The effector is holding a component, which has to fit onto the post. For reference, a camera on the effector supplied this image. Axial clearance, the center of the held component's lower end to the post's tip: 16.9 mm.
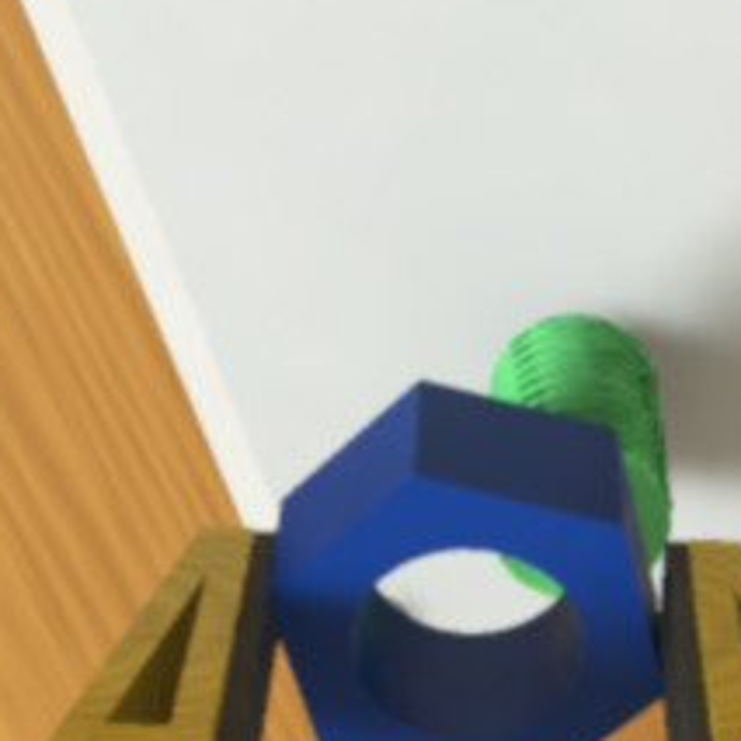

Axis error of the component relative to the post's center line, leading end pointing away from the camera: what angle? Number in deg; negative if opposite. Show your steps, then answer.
Leading end at (471, 543)
10 mm back along its center line: (468, 619)
If it were straight, that would be at (469, 615)
The difference has a component of 3.7 px away from the camera
At about 11.58 px/mm, that's 3.7 / 11.58 = 0.3 mm
Its rear end leans asin(0.3 / 10) = 2° that way, so its leading end points toward the camera
So: -2
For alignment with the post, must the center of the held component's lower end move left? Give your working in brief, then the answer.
Leading end at (471, 543), post at (580, 527)
Gap along the axis ≈ 16.9 mm
Pushed straight on, it lands at (474, 436)
Its miss has a component of 105.0 px left
Scale that way ≈ 11.99 px/mm
Offset = 105.0 / 11.99 = 8.8 mm
So: no
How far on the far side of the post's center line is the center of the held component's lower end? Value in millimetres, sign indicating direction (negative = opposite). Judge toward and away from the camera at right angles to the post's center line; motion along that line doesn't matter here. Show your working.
Leading end at (471, 543), post at (580, 527)
Gap along the axis ≈ 16.9 mm
Pushed straight on, it lands at (474, 436)
Its miss has a component of 92.4 px toward the camera
Scale that way ≈ 10.43 px/mm
Offset = 92.4 / 10.43 = 8.9 mm
So: -8.9
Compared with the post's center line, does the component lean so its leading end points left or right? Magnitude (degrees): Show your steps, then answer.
Leading end at (471, 543)
10 mm back along its center line: (468, 619)
If it were straight, that would be at (469, 615)
The difference has a component of 0.4 px left
At about 13.84 px/mm, that's 0.4 / 13.84 = 0.0 mm
Its rear end leans asin(0.0 / 10) = 0° that way
So: 0 degrees
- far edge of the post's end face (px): (580, 599)
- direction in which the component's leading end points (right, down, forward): [0.03, -0.58, 0.81]
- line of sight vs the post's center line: 31 degrees
